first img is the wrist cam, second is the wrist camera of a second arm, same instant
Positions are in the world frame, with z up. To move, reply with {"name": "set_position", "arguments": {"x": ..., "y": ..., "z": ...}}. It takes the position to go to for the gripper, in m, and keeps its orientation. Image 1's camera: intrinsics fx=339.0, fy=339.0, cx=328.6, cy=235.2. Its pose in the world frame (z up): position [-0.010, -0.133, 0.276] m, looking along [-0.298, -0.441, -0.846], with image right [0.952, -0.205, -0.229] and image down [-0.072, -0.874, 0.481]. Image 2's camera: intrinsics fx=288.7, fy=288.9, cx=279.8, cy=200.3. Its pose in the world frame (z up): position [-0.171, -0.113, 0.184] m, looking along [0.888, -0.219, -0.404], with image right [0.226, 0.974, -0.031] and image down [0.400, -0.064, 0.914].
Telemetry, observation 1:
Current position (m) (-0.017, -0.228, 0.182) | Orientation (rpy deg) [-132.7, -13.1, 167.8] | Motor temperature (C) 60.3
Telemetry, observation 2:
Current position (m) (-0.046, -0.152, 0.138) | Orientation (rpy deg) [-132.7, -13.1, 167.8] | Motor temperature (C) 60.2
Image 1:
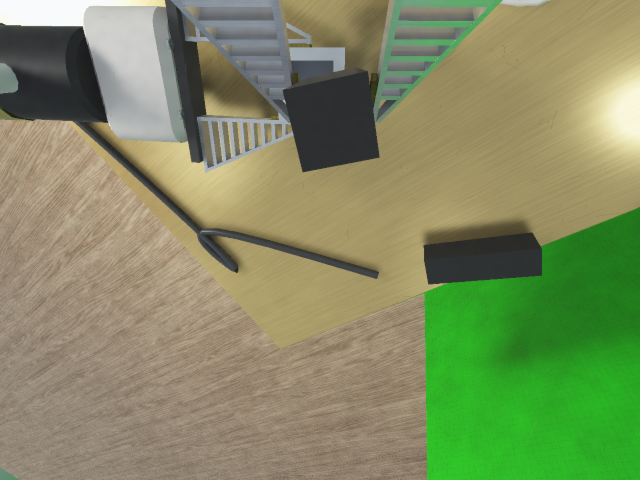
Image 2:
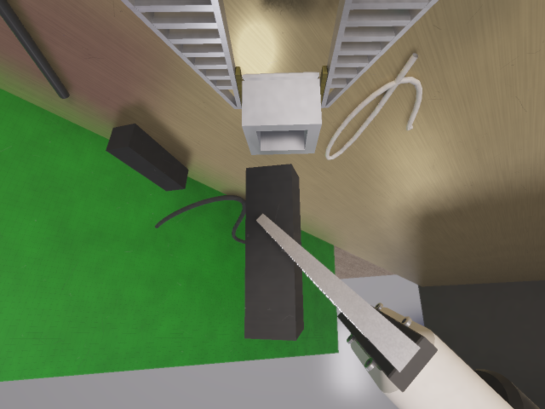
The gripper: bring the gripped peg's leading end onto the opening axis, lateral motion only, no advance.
{"name": "set_position", "arguments": {"x": -0.057, "y": -0.145, "z": 0.140}}
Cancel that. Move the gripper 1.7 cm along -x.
{"name": "set_position", "arguments": {"x": -0.063, "y": -0.152, "z": 0.138}}
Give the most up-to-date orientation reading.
[-132.7, -13.1, 167.8]
